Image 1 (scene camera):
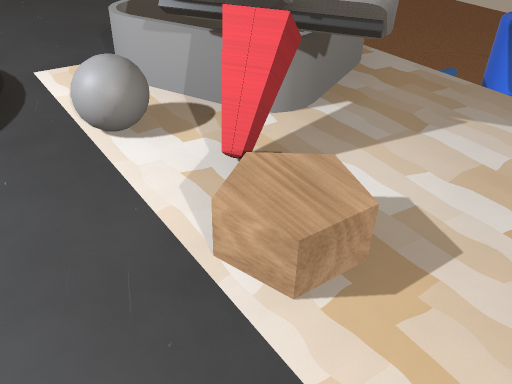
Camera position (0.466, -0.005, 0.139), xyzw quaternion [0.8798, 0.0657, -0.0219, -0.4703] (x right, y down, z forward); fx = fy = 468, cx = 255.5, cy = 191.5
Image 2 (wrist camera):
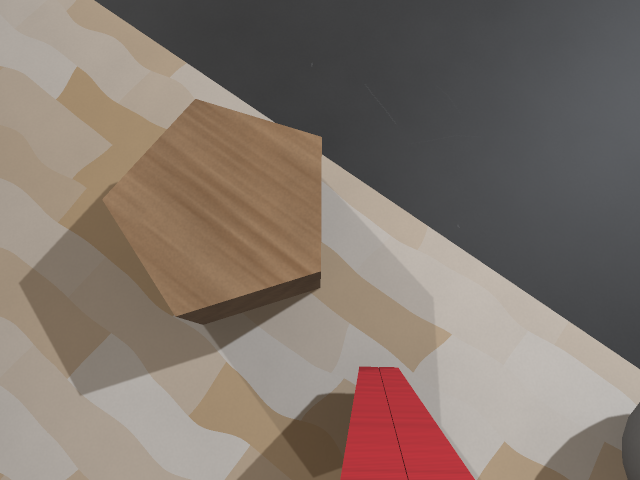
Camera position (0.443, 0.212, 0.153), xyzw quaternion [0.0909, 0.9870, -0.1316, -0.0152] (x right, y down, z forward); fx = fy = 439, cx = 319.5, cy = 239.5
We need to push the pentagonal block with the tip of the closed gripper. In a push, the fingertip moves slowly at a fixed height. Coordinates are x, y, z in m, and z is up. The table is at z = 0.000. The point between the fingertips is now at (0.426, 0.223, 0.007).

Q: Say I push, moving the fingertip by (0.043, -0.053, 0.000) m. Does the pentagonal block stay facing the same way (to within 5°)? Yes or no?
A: No
